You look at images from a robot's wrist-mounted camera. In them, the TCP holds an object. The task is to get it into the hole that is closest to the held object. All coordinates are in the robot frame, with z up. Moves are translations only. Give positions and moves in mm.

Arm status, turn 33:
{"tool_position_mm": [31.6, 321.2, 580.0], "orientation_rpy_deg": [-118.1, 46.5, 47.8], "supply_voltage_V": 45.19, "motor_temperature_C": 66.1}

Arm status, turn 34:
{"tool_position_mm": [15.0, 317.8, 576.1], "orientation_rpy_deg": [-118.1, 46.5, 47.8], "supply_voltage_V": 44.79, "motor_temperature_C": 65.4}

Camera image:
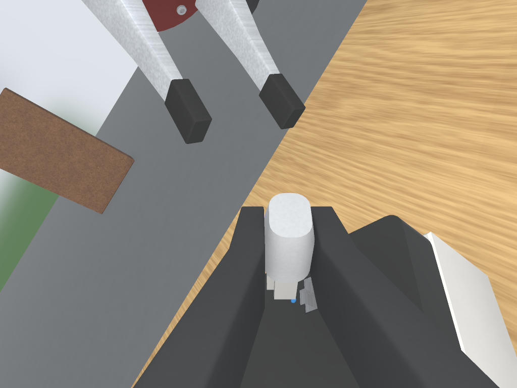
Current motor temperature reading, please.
65.4 C
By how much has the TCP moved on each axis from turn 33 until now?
[-16.6, -3.4, -3.9]
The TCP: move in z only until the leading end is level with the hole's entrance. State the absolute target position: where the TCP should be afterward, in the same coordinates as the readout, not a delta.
[15.0, 317.8, 562.8]
